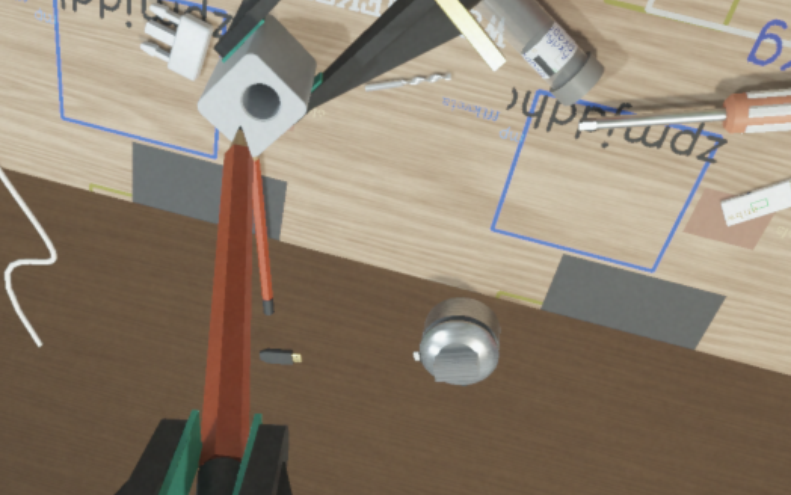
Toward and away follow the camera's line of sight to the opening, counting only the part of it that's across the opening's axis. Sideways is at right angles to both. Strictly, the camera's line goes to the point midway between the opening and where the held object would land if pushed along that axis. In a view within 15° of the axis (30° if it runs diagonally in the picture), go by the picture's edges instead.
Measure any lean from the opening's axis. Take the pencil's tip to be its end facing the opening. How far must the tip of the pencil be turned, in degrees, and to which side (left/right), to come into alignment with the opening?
7 degrees, right
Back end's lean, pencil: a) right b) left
a
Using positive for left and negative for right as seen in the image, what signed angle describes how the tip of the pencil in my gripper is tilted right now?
7°
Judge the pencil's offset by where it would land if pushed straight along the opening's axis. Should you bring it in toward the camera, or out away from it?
Out away from it
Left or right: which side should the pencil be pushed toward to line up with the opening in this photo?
right
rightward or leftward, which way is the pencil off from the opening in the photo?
leftward
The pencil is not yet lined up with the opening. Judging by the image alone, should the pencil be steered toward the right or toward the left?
Toward the right
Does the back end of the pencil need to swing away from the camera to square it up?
Yes
